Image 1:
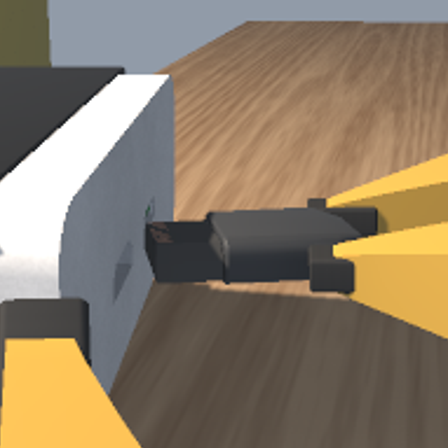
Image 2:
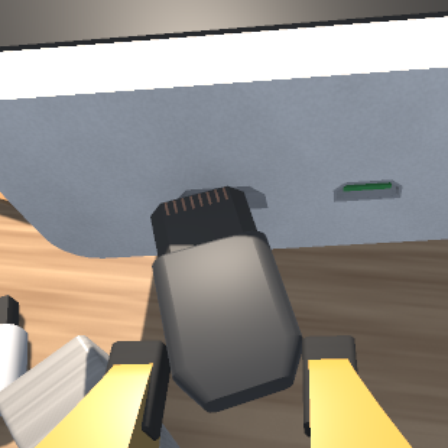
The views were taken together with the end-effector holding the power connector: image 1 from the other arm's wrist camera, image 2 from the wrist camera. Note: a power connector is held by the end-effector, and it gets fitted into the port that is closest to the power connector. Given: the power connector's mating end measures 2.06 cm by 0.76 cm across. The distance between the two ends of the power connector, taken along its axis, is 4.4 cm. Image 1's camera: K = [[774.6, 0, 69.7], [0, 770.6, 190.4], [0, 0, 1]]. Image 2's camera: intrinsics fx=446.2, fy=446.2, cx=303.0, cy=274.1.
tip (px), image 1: (149, 249)
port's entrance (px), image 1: (123, 267)
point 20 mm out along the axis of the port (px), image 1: (212, 273)
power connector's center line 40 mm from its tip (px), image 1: (331, 241)
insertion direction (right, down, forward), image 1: [-0.96, -0.04, 0.26]
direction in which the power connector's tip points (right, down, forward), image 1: [-1.00, 0.05, -0.02]
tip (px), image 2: (198, 205)
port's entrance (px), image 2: (221, 199)
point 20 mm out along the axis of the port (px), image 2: (214, 271)
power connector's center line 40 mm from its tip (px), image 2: (243, 373)
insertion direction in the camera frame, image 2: [-0.02, -0.86, 0.52]
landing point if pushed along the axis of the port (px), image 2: (201, 182)
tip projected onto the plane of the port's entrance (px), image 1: (120, 247)
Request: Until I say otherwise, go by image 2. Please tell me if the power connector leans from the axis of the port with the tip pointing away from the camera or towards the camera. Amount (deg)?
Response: away, 5°
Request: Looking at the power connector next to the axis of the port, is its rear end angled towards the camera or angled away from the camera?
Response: towards
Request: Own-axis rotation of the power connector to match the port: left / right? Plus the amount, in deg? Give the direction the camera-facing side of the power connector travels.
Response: left, 3°
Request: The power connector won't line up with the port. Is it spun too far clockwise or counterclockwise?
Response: It's spun 3° too far clockwise.
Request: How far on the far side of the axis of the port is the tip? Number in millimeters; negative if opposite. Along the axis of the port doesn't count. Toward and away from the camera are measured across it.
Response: -4.9
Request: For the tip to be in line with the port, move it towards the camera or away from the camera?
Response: away
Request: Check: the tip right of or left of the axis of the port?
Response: left
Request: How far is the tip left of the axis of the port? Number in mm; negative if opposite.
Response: 4.9
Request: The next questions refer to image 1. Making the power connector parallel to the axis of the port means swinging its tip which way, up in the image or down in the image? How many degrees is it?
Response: up, 7°
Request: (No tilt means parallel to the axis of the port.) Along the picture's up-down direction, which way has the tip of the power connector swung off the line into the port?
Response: Downward
